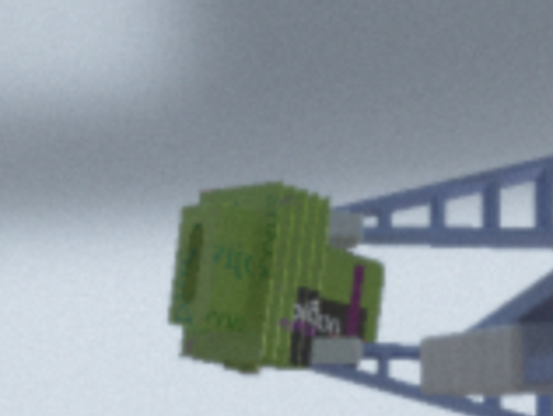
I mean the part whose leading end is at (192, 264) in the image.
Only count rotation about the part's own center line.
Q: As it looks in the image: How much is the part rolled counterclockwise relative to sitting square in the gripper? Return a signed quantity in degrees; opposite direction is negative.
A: -9
